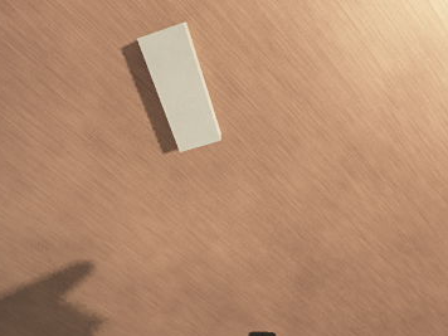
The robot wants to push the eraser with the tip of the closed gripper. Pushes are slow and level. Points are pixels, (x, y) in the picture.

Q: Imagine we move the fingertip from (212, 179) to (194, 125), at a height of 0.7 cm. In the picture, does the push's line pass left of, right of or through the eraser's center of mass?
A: Through it

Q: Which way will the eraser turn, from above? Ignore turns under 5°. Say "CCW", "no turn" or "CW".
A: no turn
